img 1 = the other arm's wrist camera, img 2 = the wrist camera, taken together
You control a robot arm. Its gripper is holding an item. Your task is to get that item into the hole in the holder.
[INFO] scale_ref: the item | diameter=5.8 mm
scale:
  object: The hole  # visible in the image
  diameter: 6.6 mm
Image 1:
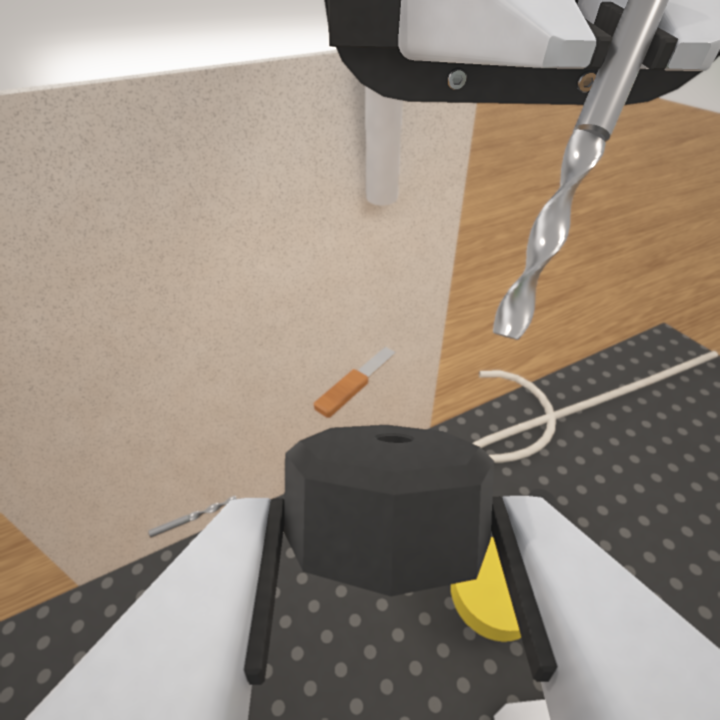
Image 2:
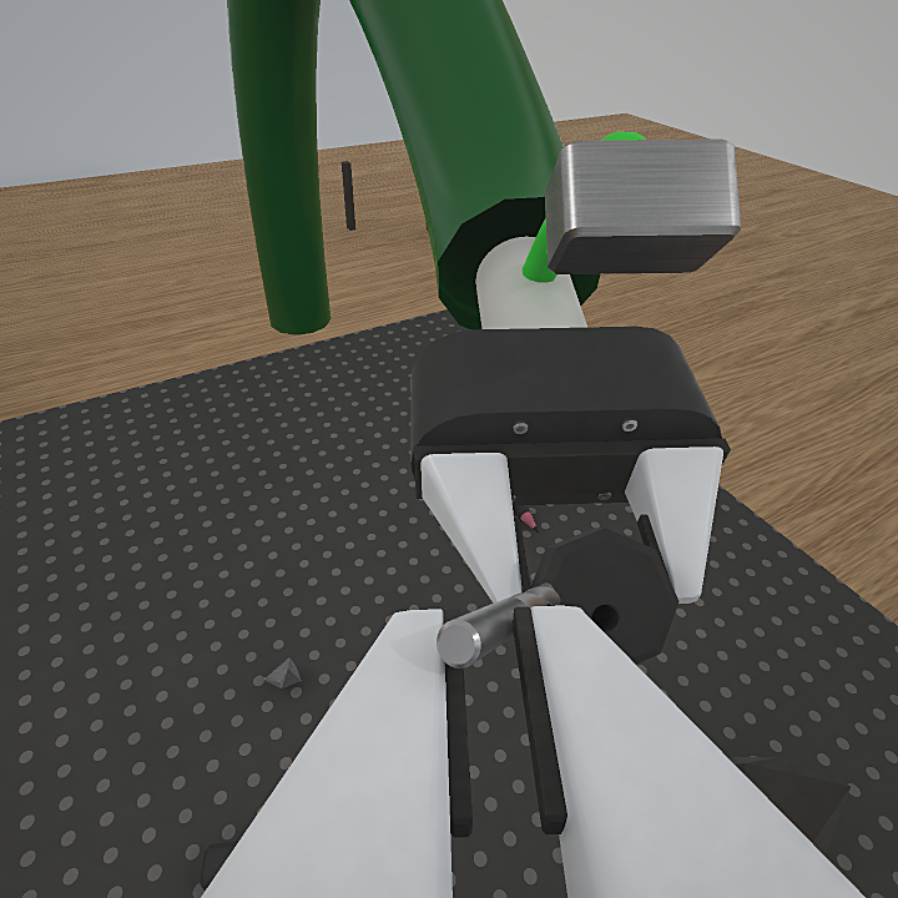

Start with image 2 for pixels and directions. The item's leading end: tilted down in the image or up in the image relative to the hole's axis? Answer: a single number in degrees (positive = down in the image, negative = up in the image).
-1

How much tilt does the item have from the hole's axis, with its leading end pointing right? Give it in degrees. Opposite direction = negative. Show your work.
Leading end at (550, 594)
50 mm back along its center line: (487, 628)
If it were straight, that would be at (617, 627)
The difference has a component of 125.6 px left
At about 7.1 px/mm, that's 125.6 / 7.1 = 17.7 mm
Its back end leans asin(17.7 / 50) = 21° that way, so its leading end points right
=> 21

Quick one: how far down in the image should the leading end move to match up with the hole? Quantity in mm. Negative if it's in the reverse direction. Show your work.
Leading end at (550, 594), hole at (605, 618)
Gap along the axis ≈ 19.6 mm
Pushed straight in, it lands at (536, 588)
Its miss has a component of 30.3 px up in the image
Scale that way ≈ 4.03 px/mm
Offset = 30.3 / 4.03 = 7.5 mm
=> 7.5
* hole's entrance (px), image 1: (394, 437)
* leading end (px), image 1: (505, 336)
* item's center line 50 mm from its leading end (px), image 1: (628, 47)
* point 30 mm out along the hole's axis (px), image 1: (399, 275)
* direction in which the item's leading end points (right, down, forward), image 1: [-0.38, 0.92, 0.06]
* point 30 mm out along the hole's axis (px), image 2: (646, 637)
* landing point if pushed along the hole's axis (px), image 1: (499, 451)

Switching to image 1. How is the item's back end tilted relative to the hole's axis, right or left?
right

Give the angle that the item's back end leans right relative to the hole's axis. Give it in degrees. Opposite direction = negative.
20
